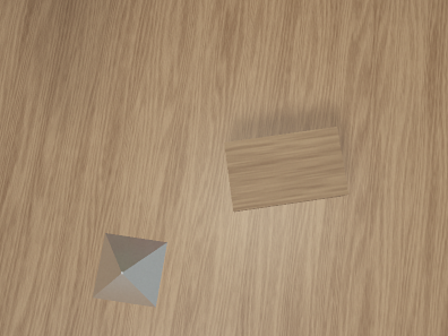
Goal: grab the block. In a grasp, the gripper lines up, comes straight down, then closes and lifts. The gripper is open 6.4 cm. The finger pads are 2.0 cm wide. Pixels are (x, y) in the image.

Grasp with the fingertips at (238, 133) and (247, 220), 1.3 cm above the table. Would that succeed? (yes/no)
yes
